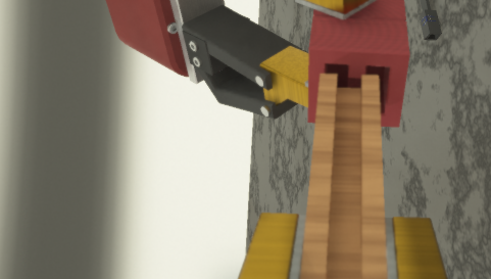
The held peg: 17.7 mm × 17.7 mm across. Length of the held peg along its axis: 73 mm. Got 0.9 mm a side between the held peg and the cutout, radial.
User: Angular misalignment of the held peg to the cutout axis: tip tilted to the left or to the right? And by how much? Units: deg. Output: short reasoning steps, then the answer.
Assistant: Tip at (348, 96)
50 mm back along its center line: (345, 227)
If it were straight, that would be at (344, 234)
The difference has a component of 0.7 px to the right
At about 4.17 px/mm, that's 0.7 / 4.17 = 0.2 mm
Its tail end leans asin(0.2 / 50) = 0° that way
Answer: 0 degrees
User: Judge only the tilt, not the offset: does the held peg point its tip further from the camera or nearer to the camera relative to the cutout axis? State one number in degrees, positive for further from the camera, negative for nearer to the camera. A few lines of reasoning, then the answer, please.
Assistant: If it were straight, the held peg would be seen about 42° from end-on
It's seen about 39° from end-on
Its tail end leans 42 - 39 = 3° nearer to the camera, so its tip points further from the camera
Answer: 3
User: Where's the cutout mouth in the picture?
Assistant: (356, 90)
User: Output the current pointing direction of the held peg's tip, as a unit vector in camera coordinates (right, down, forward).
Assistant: [0.01, -0.57, 0.82]
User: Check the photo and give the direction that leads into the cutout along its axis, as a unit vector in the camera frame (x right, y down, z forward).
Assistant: [0.02, -0.61, 0.79]
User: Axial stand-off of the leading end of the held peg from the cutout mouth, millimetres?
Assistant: 2.8 mm
